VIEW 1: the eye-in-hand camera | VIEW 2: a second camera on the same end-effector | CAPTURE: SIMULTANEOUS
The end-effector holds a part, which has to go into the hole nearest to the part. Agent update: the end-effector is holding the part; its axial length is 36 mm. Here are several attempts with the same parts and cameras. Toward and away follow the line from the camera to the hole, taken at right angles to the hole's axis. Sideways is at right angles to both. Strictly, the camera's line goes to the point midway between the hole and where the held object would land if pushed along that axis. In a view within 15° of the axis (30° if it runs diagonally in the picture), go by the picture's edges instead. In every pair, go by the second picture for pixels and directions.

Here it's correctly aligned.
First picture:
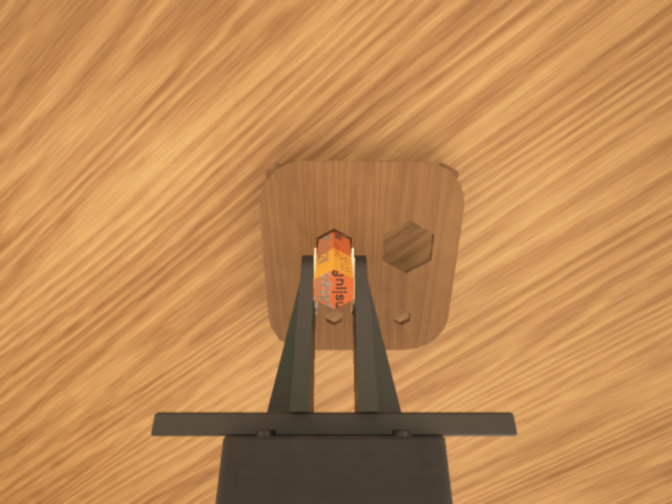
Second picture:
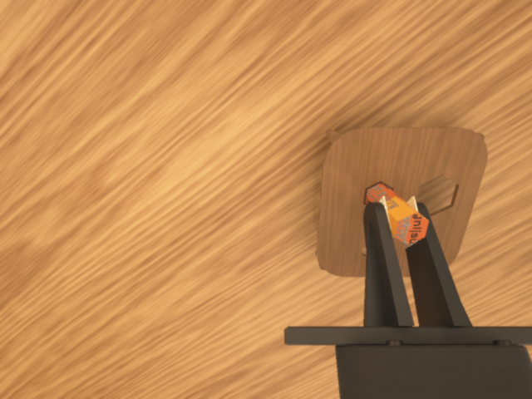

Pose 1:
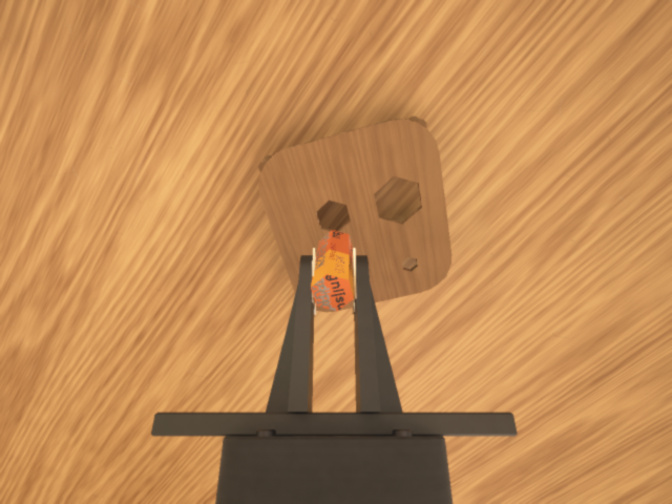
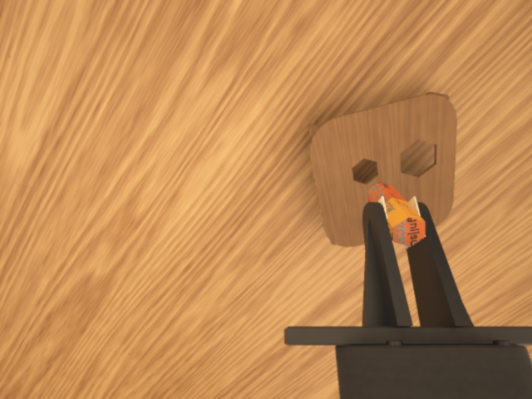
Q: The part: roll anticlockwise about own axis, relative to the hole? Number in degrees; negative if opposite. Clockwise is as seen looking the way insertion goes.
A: 0
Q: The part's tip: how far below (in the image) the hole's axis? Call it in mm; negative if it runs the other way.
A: 3.9
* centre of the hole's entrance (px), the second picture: [365, 171]
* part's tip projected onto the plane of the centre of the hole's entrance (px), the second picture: [365, 178]
